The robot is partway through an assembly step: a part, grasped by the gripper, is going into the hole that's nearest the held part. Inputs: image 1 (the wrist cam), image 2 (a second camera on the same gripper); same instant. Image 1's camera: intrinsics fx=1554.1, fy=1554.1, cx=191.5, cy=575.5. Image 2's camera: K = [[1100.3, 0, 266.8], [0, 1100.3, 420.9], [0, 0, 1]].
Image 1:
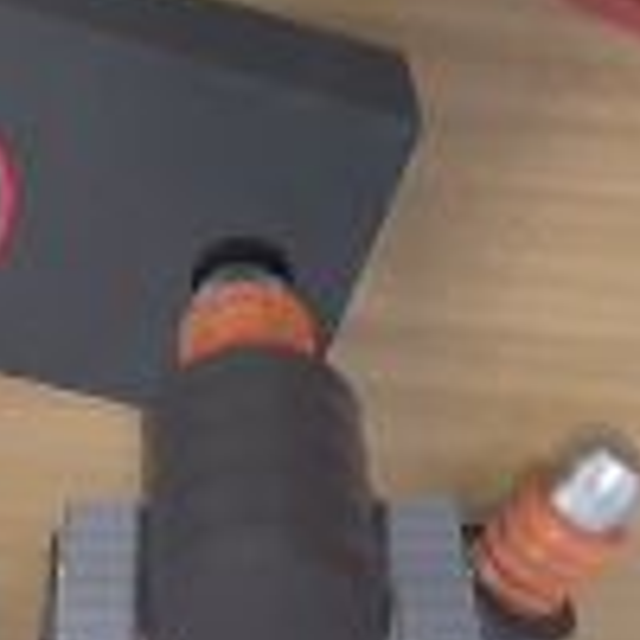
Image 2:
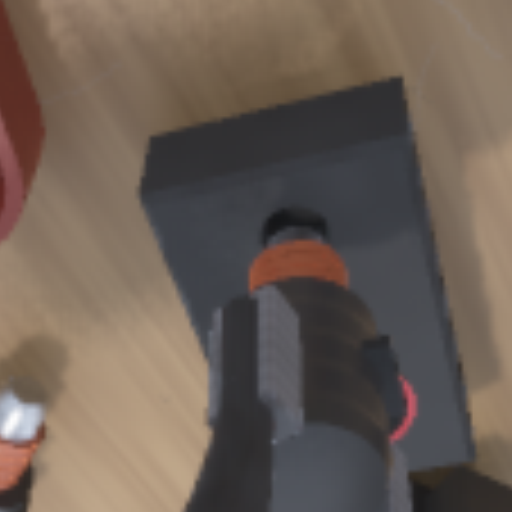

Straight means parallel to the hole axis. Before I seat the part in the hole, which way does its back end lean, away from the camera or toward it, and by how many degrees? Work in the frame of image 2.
Toward the camera, by 2.5 degrees.
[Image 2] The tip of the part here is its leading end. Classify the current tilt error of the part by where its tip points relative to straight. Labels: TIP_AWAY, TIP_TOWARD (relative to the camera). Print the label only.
TIP_AWAY
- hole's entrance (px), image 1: (242, 281)
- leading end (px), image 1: (240, 293)
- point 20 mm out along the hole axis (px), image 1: (247, 396)
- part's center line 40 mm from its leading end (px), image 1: (262, 574)
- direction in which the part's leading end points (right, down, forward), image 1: [-0.02, -0.69, 0.72]
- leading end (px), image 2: (296, 246)
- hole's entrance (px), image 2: (295, 236)
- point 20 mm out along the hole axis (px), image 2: (294, 325)
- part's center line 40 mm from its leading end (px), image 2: (303, 436)
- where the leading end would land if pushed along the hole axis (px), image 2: (296, 238)
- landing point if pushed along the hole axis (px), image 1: (239, 282)
